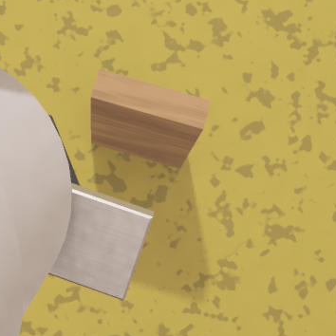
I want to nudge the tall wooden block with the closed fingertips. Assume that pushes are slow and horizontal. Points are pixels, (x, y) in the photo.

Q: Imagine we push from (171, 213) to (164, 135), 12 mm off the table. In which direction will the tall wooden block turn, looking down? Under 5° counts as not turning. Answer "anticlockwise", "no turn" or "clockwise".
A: anticlockwise

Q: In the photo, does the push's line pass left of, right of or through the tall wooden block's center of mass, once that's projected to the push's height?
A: Right of it

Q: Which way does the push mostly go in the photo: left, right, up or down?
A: up
